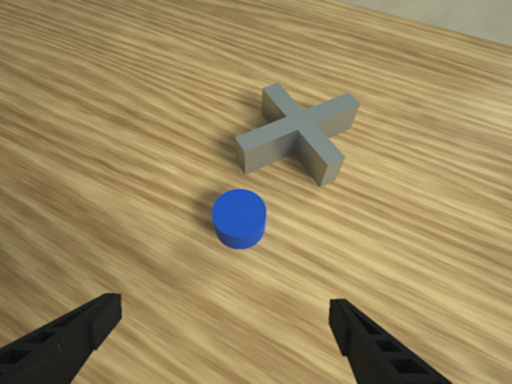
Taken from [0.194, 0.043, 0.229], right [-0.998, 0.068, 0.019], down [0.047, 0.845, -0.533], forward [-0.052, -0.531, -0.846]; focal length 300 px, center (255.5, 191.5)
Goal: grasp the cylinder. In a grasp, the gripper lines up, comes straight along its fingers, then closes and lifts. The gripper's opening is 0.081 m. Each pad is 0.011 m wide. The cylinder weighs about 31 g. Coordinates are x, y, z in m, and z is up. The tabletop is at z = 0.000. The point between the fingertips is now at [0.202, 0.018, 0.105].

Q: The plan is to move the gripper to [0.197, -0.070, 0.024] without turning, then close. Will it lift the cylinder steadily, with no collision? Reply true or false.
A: true

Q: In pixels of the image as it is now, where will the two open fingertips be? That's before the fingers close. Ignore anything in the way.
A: [184, 209] and [289, 211]

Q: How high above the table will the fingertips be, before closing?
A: 0.024 m

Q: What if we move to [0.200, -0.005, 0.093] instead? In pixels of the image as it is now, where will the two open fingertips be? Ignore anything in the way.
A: [143, 258] and [316, 262]
